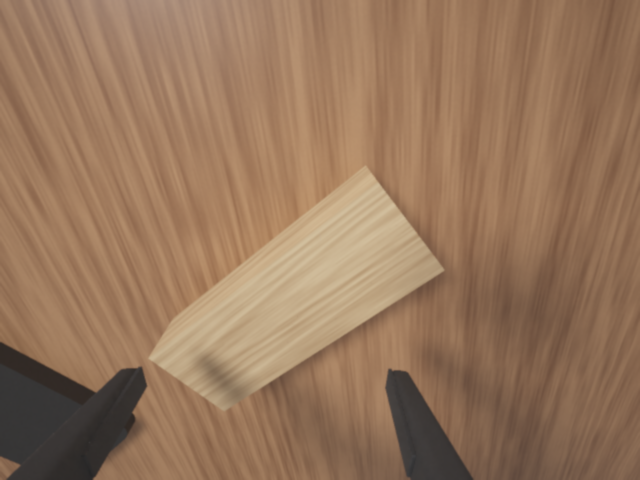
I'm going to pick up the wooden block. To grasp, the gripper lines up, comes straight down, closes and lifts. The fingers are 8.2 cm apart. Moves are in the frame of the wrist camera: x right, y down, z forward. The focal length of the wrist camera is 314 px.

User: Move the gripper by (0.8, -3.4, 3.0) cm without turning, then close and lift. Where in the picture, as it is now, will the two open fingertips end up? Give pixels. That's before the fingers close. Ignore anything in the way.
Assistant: (201, 267) and (389, 270)

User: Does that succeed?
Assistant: No

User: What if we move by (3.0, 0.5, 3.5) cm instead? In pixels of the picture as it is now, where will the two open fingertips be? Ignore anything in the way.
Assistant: (256, 352) and (436, 354)

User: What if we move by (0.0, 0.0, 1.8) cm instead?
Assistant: (170, 356) and (376, 358)
